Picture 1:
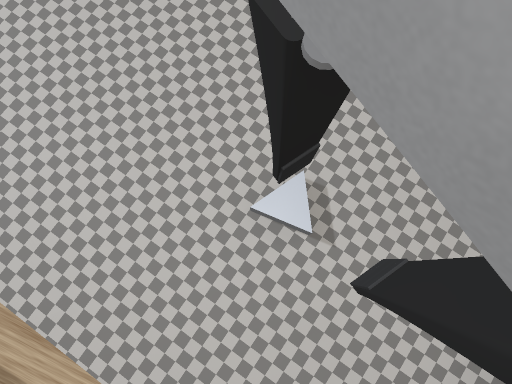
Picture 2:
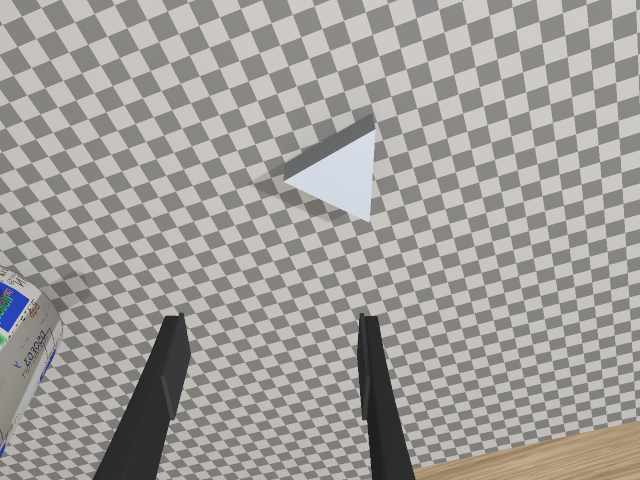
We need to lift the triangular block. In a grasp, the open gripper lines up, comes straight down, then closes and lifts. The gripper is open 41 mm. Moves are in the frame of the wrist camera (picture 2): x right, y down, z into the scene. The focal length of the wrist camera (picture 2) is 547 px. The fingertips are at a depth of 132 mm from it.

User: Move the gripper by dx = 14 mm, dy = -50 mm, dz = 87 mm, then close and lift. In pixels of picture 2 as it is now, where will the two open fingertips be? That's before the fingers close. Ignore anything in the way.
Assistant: (275, 171) and (377, 172)

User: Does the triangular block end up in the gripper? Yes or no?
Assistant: Yes
